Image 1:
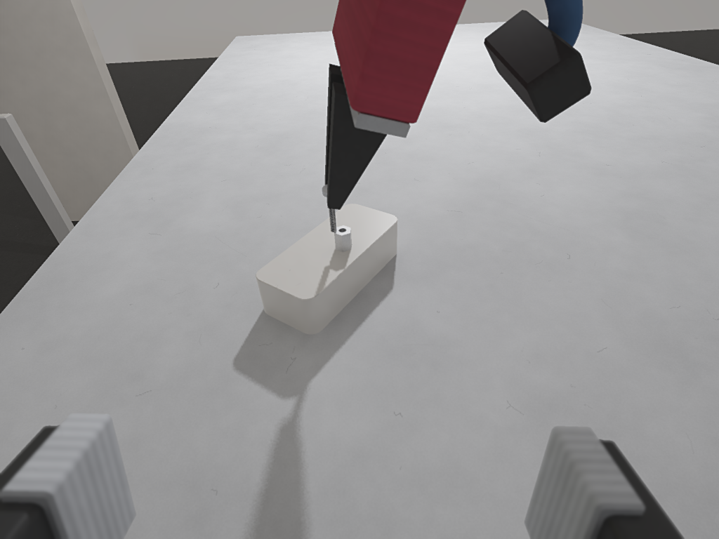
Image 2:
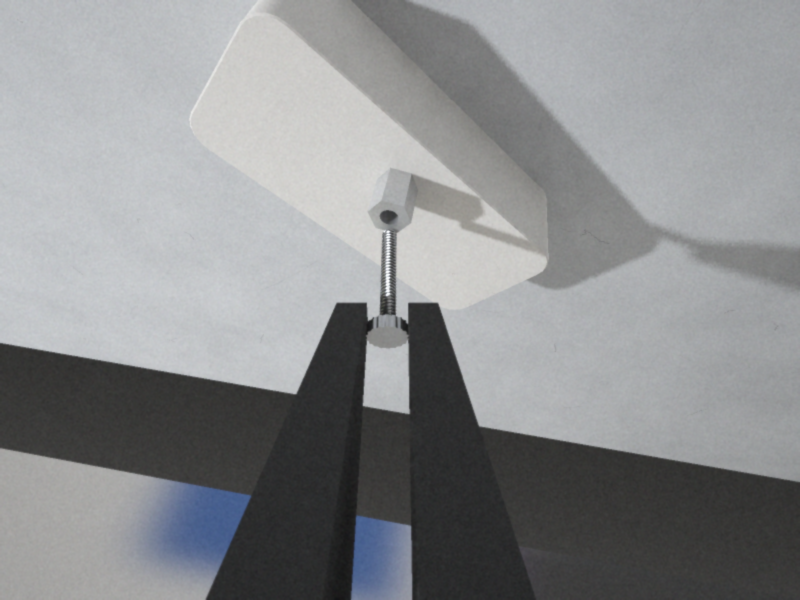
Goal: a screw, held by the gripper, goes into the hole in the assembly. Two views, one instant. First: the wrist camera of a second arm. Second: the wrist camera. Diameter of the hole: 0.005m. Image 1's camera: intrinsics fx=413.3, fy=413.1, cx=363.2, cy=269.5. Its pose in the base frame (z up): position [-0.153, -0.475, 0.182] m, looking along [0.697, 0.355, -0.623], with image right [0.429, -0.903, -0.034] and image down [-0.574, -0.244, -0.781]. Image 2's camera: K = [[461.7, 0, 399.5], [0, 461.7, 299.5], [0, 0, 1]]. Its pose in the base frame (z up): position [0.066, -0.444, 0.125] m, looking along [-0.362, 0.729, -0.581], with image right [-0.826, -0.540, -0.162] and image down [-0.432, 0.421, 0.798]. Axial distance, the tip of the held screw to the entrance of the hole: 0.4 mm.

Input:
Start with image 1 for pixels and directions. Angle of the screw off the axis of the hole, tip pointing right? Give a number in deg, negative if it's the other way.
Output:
-1
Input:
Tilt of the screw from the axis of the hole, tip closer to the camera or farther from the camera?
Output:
farther
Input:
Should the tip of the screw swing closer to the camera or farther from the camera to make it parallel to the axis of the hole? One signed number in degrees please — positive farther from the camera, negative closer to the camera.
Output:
-9
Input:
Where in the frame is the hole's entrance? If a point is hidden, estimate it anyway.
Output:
(342, 230)
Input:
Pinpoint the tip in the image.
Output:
(333, 230)
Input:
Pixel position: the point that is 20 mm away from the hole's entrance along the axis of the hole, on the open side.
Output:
(340, 201)
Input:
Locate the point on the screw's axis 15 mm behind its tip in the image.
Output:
(332, 211)
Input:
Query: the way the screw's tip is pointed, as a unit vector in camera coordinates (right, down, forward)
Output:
[0.01, 0.67, 0.74]
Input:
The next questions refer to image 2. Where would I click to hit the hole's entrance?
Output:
(389, 217)
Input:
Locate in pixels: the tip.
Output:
(389, 234)
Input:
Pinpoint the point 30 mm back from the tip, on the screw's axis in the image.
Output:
(387, 330)
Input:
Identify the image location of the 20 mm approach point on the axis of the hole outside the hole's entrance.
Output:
(373, 278)
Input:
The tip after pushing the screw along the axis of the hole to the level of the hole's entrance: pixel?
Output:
(389, 232)
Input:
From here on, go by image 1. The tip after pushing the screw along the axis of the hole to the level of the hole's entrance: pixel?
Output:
(333, 231)
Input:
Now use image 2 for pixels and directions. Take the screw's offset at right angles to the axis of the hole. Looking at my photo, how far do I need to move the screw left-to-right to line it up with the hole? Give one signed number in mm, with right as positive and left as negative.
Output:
-1.0 mm
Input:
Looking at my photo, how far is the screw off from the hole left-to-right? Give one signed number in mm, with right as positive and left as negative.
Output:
+1.0 mm
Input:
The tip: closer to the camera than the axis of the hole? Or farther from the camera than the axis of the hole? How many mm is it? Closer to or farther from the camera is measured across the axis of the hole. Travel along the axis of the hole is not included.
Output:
farther, 5.4 mm
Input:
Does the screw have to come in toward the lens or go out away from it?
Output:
in
